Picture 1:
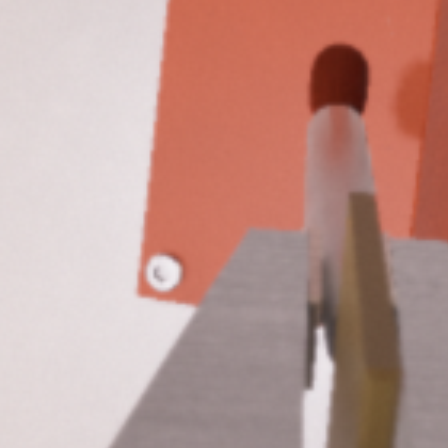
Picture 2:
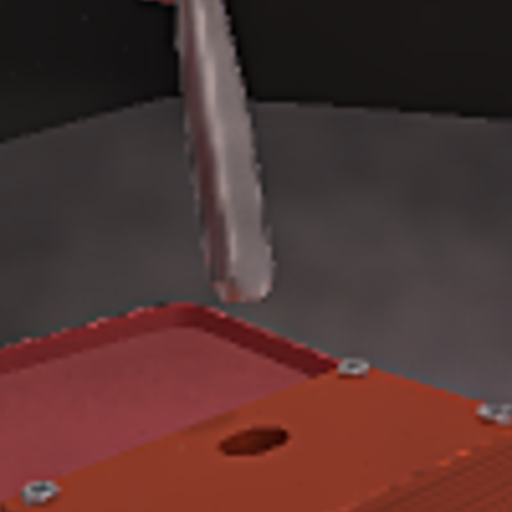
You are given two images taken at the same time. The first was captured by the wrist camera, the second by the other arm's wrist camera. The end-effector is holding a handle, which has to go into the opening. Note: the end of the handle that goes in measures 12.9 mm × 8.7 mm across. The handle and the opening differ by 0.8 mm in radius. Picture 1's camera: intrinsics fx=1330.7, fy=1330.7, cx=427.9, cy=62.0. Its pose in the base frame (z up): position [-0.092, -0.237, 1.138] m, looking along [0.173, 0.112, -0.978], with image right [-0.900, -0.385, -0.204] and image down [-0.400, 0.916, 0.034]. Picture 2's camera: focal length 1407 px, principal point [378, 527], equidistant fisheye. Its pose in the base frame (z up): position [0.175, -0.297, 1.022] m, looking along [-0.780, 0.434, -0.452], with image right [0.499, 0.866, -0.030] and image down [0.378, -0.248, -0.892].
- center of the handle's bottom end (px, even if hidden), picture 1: [335, 140]
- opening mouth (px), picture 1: [338, 85]
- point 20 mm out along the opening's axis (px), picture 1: [303, 92]
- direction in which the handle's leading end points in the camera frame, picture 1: [-0.08, -0.20, 0.98]
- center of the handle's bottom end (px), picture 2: [245, 301]
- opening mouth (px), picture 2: [253, 441]
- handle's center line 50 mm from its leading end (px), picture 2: [203, 34]
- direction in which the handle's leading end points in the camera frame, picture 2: [0.15, 0.98, 0.15]
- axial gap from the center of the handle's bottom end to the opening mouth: 24 mm
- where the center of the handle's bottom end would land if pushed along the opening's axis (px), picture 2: [254, 422]
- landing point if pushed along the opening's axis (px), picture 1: [373, 127]
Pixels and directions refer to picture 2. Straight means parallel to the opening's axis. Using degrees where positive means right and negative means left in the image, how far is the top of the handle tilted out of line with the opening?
-5°
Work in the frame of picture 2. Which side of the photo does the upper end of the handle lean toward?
The left.
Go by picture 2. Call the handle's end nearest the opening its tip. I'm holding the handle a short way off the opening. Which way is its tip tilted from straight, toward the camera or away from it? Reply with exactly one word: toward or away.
toward
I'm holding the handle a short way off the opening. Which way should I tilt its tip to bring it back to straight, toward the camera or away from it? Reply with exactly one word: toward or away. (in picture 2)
away
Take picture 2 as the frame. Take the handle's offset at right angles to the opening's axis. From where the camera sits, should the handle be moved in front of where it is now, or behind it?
in front
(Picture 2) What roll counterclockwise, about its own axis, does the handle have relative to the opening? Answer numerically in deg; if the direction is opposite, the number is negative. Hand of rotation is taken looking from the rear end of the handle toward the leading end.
1
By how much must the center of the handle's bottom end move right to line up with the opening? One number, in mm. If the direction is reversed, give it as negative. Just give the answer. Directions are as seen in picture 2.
0
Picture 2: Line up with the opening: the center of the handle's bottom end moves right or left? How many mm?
0 mm
